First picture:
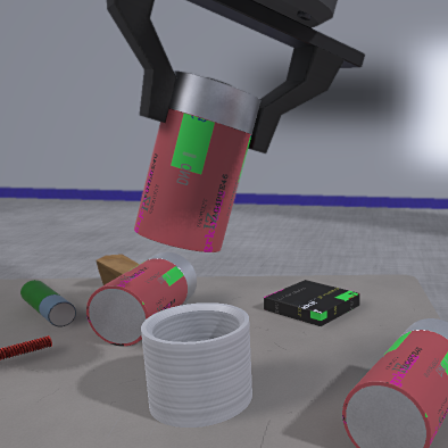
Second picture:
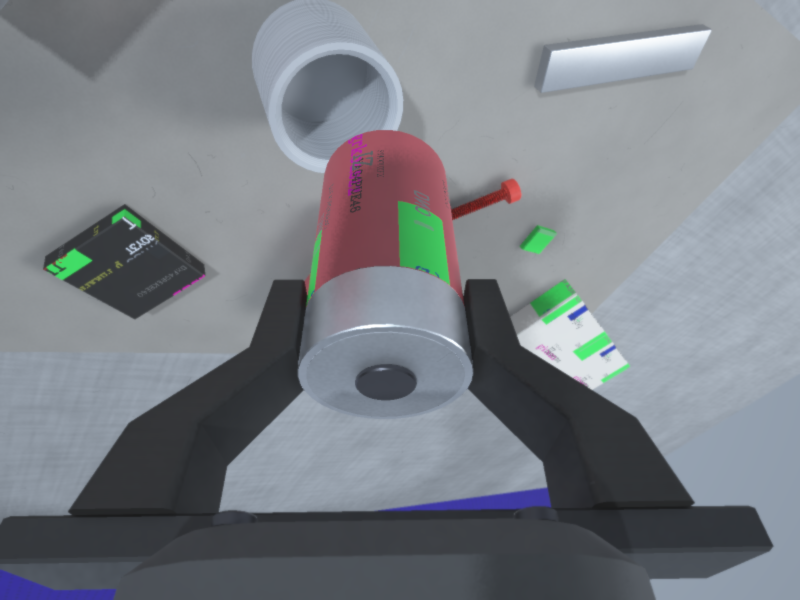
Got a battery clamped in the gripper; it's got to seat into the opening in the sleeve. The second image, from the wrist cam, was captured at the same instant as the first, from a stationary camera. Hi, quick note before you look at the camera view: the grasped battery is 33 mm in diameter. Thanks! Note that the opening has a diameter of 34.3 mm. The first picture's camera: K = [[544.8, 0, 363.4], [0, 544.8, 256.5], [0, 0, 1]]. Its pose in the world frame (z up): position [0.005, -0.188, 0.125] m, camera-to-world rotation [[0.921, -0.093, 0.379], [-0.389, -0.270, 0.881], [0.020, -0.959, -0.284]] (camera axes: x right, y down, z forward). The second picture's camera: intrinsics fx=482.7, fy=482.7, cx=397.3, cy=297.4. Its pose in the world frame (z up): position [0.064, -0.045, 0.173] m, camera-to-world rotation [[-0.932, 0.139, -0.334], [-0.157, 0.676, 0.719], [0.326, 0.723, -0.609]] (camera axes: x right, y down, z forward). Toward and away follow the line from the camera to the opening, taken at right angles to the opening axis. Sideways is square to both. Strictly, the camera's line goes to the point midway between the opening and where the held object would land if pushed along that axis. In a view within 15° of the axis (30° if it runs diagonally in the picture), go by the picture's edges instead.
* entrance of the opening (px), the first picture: [196, 321]
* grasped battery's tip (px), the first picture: [178, 240]
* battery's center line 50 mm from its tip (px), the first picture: [210, 114]
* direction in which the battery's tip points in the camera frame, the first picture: [-0.29, 0.95, 0.12]
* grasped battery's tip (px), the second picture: [385, 184]
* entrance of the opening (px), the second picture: [338, 114]
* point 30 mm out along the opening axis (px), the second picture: [366, 169]
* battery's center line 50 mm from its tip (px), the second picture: [385, 332]
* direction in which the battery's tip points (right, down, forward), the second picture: [-0.02, -0.76, 0.65]
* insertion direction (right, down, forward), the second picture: [-0.33, -0.72, 0.61]
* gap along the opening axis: 34 mm
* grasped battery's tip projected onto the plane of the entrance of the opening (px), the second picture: [351, 121]
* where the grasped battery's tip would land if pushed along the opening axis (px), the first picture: [184, 320]
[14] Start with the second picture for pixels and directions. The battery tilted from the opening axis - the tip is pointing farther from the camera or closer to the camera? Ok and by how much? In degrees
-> farther, 7 degrees
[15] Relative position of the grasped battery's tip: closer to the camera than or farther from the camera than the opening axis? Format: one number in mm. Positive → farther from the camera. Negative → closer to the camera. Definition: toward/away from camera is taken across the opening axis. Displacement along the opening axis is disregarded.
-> 4
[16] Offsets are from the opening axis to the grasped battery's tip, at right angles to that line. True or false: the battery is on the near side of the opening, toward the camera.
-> False
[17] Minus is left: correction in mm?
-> -3 mm
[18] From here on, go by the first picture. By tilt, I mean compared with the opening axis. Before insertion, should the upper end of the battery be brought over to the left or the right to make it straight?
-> left
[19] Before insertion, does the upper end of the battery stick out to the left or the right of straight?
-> right
